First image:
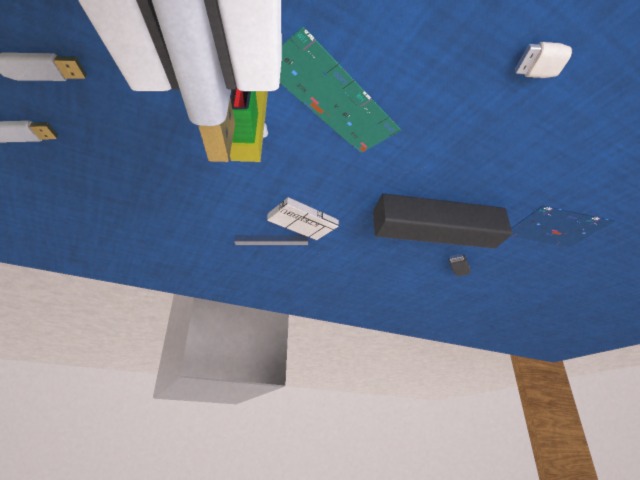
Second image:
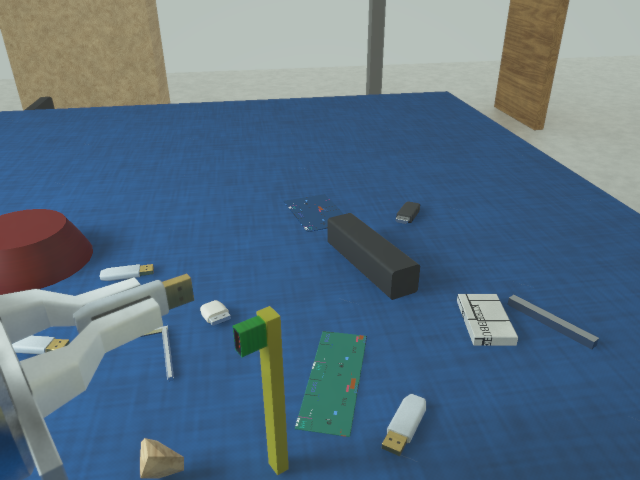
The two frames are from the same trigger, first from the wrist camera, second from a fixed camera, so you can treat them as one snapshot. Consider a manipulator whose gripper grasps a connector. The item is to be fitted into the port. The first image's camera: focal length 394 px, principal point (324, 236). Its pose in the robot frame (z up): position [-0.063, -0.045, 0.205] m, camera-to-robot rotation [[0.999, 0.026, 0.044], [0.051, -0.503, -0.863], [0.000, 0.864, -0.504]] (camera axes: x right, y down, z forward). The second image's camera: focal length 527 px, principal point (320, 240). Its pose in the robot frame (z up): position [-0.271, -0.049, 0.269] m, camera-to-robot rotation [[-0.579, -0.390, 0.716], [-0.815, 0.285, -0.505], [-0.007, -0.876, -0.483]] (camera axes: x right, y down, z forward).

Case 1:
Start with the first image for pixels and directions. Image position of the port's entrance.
(240, 93)
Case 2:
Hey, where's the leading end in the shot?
(222, 142)
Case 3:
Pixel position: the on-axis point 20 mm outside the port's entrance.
(230, 33)
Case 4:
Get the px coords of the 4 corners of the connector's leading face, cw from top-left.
(216, 122), (235, 123), (229, 162), (208, 161)
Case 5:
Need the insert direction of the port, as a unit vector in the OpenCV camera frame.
[-0.05, 0.50, 0.86]
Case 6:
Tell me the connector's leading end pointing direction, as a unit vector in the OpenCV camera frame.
[-0.05, 0.51, 0.86]
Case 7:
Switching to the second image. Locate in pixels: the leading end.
(190, 287)
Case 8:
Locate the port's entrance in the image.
(237, 341)
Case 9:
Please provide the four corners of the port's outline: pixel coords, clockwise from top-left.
(234, 329), (238, 334), (240, 354), (236, 348)
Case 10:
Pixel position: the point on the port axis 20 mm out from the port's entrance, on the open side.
(198, 358)
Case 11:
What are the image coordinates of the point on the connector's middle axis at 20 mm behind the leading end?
(145, 303)
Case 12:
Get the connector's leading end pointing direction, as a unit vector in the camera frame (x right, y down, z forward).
[0.82, -0.29, 0.50]
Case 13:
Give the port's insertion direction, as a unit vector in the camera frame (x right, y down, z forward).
[0.81, -0.28, 0.50]
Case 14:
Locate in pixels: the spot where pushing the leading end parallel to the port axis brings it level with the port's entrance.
(228, 273)
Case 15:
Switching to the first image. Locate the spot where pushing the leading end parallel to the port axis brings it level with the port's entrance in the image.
(233, 189)
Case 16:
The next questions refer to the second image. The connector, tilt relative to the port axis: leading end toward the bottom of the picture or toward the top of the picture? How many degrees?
0 deg
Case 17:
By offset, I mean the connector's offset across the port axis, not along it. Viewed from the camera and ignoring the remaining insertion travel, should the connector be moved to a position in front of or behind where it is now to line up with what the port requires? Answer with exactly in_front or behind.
behind
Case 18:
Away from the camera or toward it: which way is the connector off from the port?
toward
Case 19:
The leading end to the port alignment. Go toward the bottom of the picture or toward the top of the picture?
Down
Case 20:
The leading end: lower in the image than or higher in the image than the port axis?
Higher
